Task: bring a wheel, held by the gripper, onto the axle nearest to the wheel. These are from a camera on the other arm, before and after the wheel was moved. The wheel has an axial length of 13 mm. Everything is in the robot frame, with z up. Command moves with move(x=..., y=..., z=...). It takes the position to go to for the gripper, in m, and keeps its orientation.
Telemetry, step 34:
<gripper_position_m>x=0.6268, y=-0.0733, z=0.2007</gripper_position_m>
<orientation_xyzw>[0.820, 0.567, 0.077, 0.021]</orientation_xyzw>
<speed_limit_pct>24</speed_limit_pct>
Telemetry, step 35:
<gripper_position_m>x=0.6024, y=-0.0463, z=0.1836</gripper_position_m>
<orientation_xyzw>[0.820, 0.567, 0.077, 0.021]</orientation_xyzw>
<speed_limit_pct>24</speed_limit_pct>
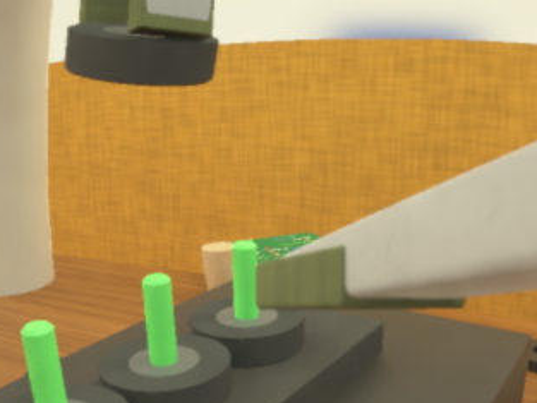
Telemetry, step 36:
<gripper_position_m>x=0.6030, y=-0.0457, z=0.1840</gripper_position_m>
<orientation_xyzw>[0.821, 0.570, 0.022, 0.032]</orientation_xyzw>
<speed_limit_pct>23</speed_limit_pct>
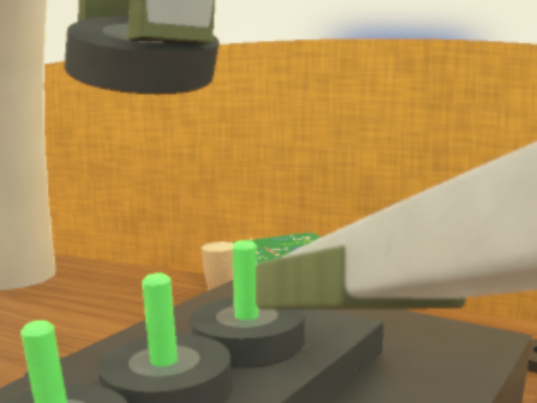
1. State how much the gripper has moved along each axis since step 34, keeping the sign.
x=-0.0238, y=0.0276, z=-0.0167
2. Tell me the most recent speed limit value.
23%
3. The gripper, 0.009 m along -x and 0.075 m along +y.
move(x=0.5940, y=0.0293, z=0.1840)
